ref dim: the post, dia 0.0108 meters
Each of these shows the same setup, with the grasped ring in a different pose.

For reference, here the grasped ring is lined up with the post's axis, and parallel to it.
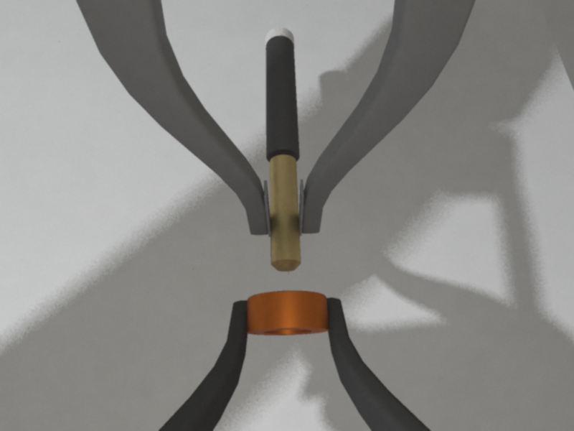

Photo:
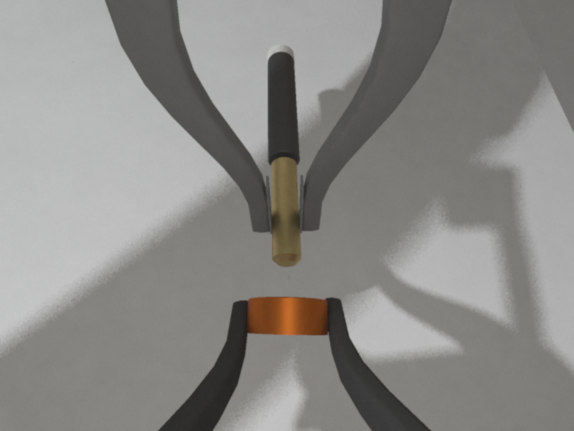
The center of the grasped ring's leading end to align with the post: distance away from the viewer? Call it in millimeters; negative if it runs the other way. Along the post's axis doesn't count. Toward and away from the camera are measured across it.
2
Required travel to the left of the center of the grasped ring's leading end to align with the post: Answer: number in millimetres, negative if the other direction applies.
0
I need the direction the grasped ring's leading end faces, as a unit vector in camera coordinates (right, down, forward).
[0.02, -0.95, 0.31]

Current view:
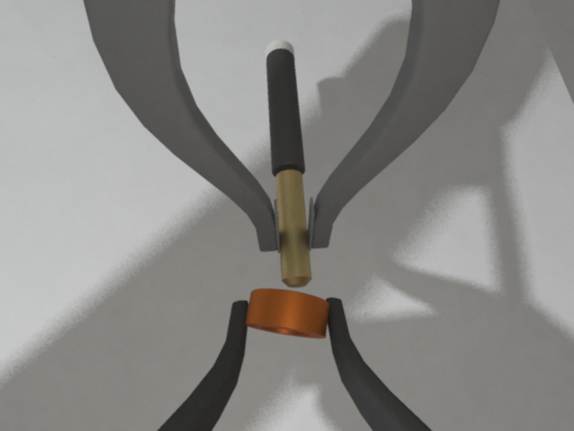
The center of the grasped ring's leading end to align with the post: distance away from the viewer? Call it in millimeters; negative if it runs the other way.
3
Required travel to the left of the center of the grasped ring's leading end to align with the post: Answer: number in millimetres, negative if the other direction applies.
-3
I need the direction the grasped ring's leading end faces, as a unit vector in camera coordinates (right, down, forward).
[0.15, -0.90, 0.40]

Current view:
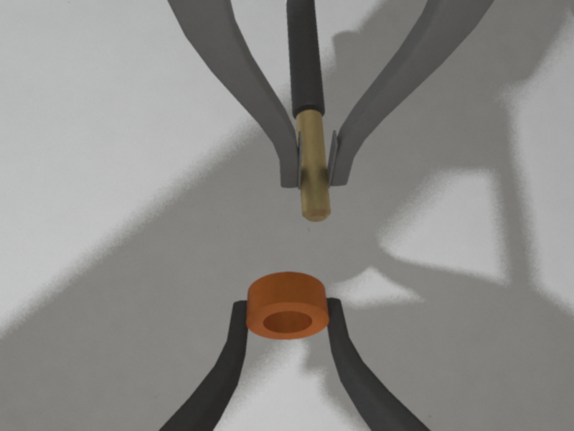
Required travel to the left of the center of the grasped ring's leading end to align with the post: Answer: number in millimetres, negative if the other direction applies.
-12
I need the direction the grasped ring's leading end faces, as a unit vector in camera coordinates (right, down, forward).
[-0.04, -0.73, 0.68]

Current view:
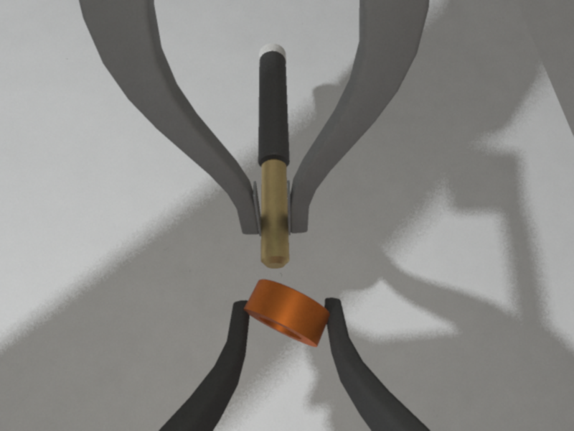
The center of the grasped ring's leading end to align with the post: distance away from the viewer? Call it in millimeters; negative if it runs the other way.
6
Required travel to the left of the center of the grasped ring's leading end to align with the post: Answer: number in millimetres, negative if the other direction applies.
6
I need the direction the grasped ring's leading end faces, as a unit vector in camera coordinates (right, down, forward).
[0.43, -0.82, 0.39]

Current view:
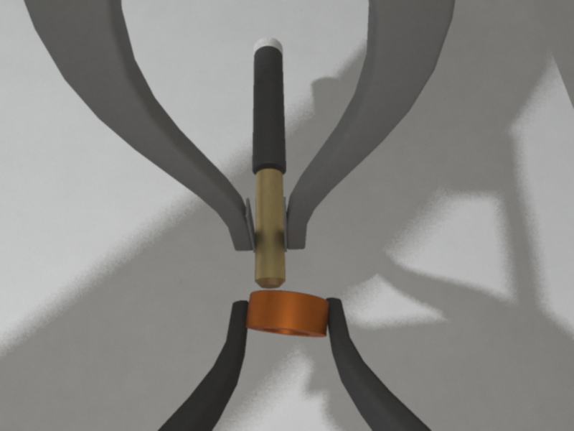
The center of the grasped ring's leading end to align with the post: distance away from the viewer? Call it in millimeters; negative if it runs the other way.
1
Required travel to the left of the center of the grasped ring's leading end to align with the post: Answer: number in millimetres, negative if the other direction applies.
6
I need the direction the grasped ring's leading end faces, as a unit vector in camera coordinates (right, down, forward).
[0.11, -0.91, 0.39]

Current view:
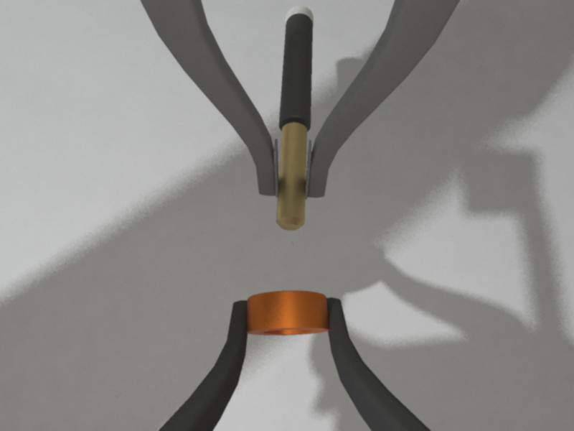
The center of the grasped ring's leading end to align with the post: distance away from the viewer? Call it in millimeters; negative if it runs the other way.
1
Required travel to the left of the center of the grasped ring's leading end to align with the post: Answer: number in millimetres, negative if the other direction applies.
0
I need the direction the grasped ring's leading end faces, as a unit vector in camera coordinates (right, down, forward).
[-0.03, -0.91, 0.40]

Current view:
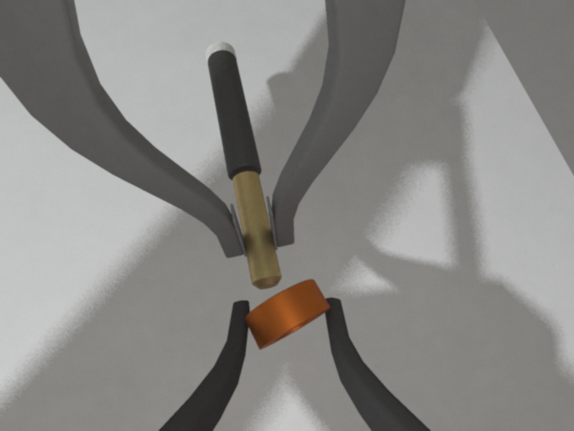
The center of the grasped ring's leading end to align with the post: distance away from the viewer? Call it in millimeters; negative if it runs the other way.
2
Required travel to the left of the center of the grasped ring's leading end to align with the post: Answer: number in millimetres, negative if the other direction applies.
3
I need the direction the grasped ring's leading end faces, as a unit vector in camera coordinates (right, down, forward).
[-0.48, -0.81, 0.34]
